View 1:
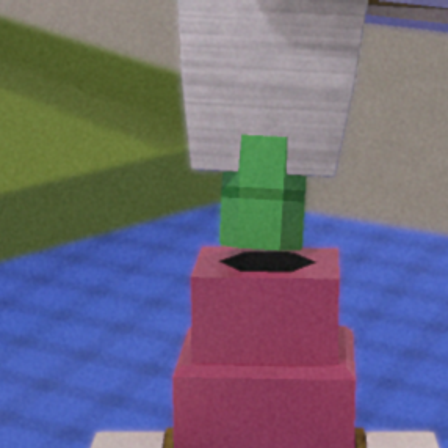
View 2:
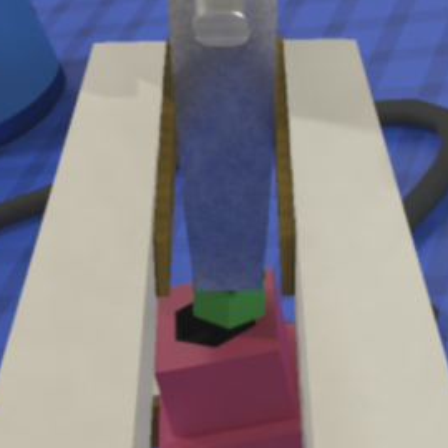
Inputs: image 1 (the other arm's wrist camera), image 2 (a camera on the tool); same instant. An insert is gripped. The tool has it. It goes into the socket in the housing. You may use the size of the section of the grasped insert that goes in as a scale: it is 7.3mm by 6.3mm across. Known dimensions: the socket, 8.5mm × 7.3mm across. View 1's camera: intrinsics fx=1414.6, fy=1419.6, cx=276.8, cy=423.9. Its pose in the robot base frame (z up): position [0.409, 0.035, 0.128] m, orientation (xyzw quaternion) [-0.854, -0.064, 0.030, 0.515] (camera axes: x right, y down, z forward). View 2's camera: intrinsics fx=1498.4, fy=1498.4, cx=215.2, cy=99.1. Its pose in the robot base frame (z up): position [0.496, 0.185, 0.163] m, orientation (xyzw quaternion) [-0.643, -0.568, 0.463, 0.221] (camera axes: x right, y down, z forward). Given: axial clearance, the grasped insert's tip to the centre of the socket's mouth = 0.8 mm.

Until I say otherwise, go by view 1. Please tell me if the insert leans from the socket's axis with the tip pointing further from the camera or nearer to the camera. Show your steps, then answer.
If it were straight, the insert would be seen about 77° from end-on
It's seen about 88° from end-on
Its back end leans 88 - 77 = 11° further from the camera, so its tip points nearer to the camera
Final answer: nearer
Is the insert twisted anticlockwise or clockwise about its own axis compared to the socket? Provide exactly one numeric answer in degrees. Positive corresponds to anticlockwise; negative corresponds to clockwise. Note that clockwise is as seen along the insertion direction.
-2
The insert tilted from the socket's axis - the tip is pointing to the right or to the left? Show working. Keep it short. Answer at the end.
Tip at (260, 248)
10 mm back along its center line: (267, 129)
If it were straight, that would be at (260, 130)
The difference has a component of 6.3 px to the right
At about 11.88 px/mm, that's 6.3 / 11.88 = 0.5 mm
Its back end leans asin(0.5 / 10) = 3° that way, so its tip points to the left
Final answer: left
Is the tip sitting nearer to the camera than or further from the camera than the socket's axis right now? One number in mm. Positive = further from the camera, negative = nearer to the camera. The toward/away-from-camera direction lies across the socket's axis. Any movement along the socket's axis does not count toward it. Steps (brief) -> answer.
View 1: tip at (260, 248), socket at (267, 261)
View 2: tip at (229, 303), socket at (214, 318)
Let g be the gap along the axis, d the offset away from view 1's camera, and s the offset to the right in view 1
s ≈ -0.6 mm
In view 1 it looks 1.2 mm out along the axis: 0.97 g + 0.24 d = 1.2
In view 2 it looks 1.6 mm across the axis (right is positive): 0.99 d - 0.1 s = 1.6
Solving: g = 0.9 mm, d = 1.6 mm
Final answer: 1.6
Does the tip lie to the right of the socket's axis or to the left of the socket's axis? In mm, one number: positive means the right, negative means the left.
-0.6
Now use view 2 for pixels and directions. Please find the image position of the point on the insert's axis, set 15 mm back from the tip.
(226, 164)
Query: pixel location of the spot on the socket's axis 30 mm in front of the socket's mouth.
(133, 25)
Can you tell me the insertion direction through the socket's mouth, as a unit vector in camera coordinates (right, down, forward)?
[0.22, 0.85, 0.48]
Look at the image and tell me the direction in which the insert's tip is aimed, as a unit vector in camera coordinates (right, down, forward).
[0.02, 0.85, 0.52]
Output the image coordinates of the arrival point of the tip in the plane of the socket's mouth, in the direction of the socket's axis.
(231, 310)
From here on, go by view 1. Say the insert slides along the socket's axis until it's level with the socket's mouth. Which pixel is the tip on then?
(260, 257)
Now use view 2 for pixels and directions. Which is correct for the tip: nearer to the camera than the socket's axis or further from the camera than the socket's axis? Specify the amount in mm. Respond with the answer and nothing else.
0.4 mm further
